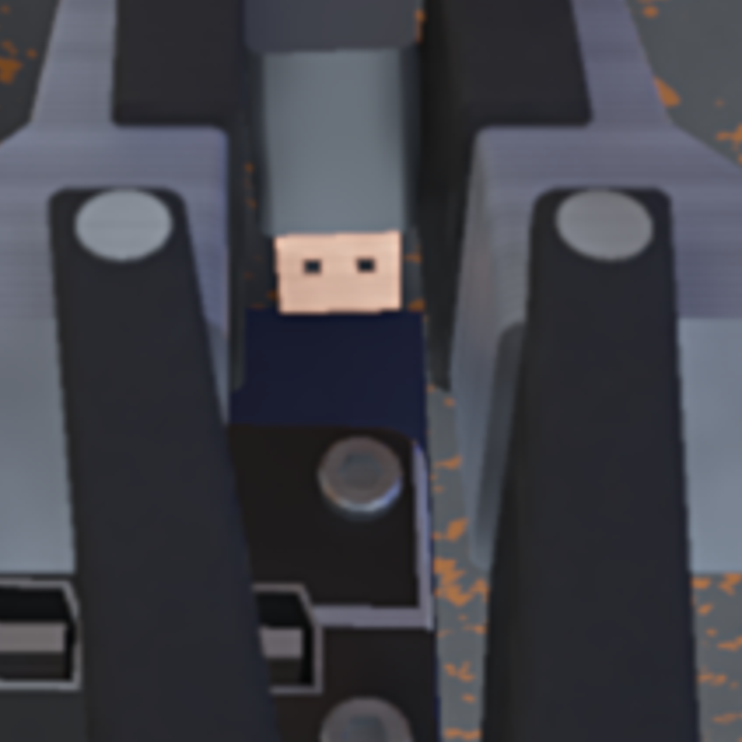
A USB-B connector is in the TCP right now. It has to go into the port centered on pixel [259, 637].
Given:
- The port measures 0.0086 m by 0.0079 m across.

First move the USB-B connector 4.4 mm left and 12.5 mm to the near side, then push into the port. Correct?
Not yet. Swing the USB-B connector's back end 3° right, pivoting on its tip. Then make that move, and guide it straight in.
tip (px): [338, 267]
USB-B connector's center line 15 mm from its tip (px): [334, 138]
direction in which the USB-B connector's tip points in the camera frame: [0.06, 0.64, 0.77]
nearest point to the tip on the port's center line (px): [265, 423]
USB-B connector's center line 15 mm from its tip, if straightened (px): [348, 137]
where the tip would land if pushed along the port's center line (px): [322, 495]
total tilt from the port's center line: 3°
